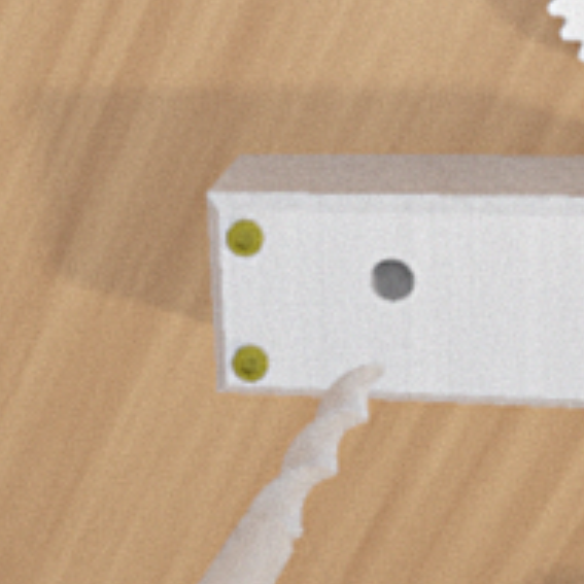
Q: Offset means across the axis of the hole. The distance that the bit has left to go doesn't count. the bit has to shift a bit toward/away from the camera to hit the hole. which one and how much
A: toward, 2.9 mm

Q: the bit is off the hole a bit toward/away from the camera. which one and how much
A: away, 2.9 mm

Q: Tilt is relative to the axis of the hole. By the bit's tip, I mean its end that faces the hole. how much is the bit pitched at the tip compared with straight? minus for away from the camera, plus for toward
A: +2°

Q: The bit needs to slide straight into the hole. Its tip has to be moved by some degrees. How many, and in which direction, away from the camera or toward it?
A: 2 degrees, away from the camera.

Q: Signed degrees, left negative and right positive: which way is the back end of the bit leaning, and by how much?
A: -5°

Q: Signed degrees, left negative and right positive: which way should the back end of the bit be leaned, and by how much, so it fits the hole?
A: +5°
